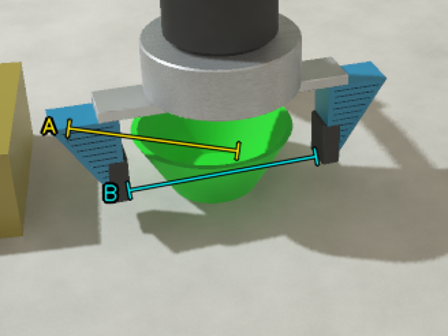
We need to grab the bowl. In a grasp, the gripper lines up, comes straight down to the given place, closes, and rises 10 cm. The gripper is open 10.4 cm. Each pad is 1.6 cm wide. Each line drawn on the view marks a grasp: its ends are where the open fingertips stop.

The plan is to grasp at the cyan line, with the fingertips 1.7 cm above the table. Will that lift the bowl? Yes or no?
Yes
